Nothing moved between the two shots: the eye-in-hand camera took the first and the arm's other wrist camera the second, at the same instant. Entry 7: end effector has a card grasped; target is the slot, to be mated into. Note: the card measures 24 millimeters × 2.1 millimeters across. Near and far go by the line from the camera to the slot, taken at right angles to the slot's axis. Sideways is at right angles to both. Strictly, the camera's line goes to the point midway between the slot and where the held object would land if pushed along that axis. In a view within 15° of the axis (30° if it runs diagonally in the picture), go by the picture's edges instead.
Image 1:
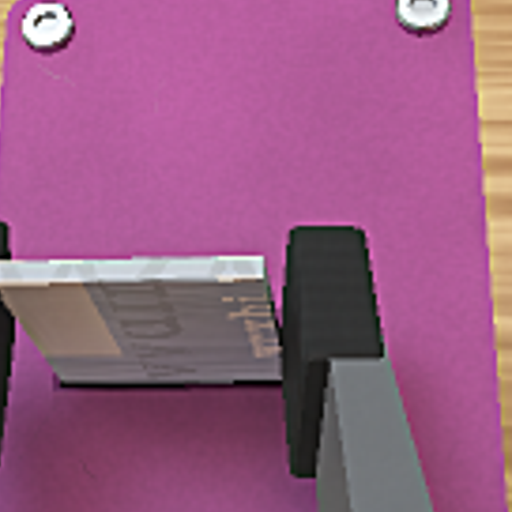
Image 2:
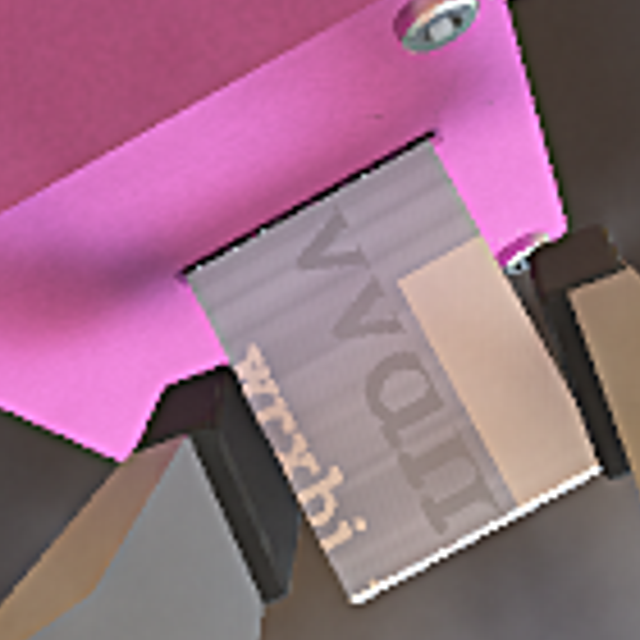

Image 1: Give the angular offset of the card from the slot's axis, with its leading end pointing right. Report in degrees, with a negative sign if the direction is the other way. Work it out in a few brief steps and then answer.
Leading end at [174, 372]
30 mm back along its center line: [129, 277]
If it were straight, that would be at [129, 277]
The difference has a component of 0.1 px left
At about 11.37 px/mm, that's 0.1 / 11.37 = 0.0 mm
Its rear end leans asin(0.0 / 30) = 0° that way
Answer: 0
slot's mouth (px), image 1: [172, 372]
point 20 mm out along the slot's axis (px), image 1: [144, 312]
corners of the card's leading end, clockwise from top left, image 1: [64, 364], [287, 361], [287, 381], [63, 383]
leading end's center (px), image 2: [308, 209]
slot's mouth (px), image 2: [309, 207]
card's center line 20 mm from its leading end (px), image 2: [414, 408]
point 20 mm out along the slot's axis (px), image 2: [415, 406]
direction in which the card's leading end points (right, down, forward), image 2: [-0.46, -0.86, 0.23]
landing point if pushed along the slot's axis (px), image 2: [307, 208]
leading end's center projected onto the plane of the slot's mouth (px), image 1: [174, 373]

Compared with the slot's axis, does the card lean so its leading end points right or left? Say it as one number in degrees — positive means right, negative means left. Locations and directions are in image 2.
0
